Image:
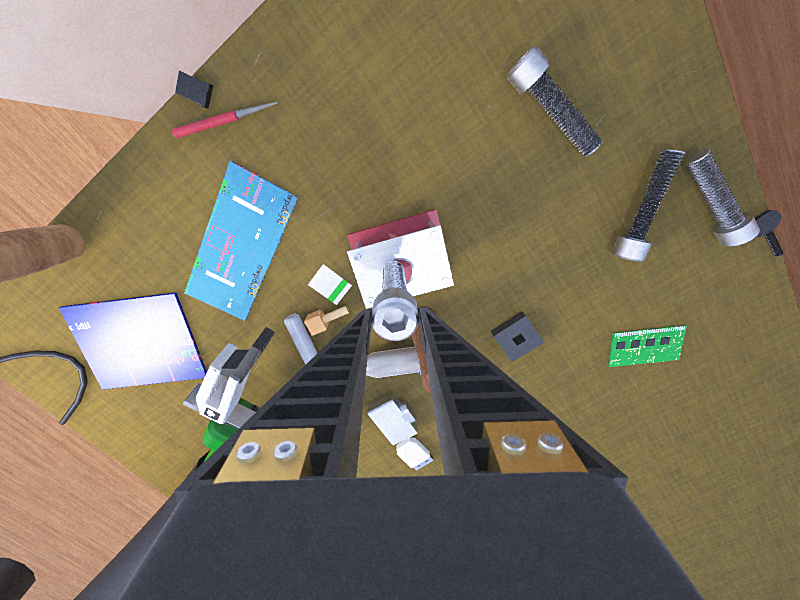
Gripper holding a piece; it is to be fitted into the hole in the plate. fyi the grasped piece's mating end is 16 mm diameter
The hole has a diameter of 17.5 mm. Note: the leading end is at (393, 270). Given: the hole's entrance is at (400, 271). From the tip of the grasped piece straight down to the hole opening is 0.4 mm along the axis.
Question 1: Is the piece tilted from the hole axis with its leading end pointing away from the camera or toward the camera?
Toward
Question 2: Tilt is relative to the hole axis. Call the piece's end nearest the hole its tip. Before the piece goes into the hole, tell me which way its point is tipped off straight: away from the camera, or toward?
Toward
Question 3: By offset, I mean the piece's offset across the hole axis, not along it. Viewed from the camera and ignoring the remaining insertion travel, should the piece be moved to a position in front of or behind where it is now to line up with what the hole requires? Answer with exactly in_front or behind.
behind
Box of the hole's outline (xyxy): [388, 260, 412, 283]
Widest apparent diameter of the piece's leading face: 20 px
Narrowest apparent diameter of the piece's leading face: 19 px
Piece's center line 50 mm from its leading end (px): (394, 296)
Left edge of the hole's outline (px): (388, 272)
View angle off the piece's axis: 18 degrees
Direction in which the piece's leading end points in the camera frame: [-0.01, -0.41, 0.91]
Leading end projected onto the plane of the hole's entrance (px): (393, 270)
